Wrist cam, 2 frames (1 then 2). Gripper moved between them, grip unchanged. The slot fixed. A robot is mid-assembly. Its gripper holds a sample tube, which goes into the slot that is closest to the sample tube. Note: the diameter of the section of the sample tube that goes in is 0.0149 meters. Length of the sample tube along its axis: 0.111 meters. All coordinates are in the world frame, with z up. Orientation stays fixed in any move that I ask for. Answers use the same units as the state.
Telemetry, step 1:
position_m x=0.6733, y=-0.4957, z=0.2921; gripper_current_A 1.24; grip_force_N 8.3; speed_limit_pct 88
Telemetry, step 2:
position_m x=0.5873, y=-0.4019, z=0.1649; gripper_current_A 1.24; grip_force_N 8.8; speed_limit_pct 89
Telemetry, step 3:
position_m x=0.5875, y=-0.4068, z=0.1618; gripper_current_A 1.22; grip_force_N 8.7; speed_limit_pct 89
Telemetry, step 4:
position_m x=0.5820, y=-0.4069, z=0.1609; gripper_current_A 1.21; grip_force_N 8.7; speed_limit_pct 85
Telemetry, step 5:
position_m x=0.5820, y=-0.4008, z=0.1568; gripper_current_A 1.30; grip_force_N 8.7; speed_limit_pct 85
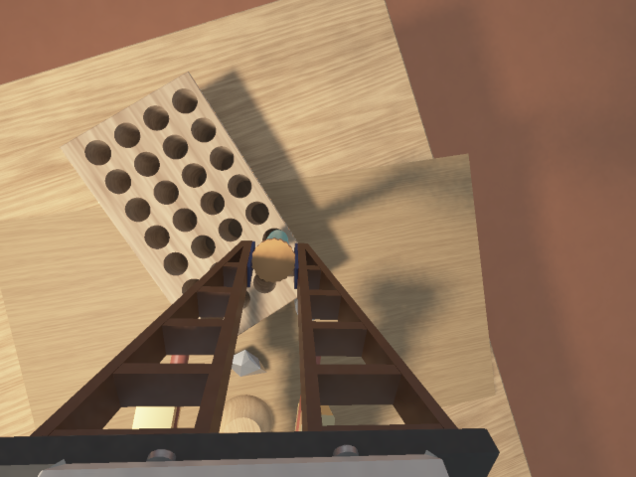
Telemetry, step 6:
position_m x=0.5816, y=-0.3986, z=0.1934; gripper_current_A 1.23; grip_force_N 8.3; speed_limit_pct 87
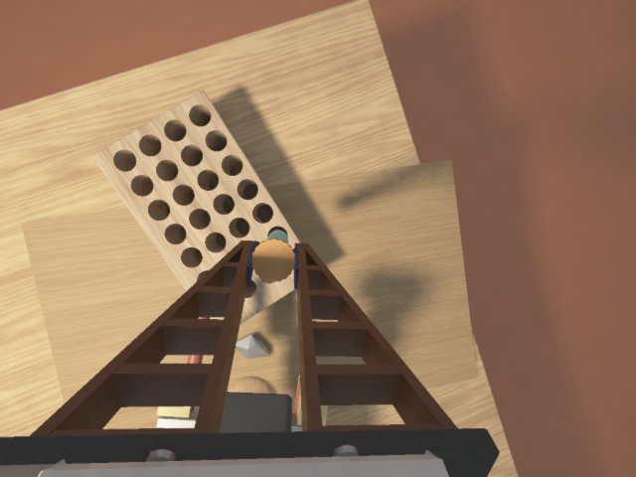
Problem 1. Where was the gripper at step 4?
x=0.5820, y=-0.4069, z=0.1609

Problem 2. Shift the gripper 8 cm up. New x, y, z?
x=0.5816, y=-0.3986, z=0.2734

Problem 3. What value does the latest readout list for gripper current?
1.23 A
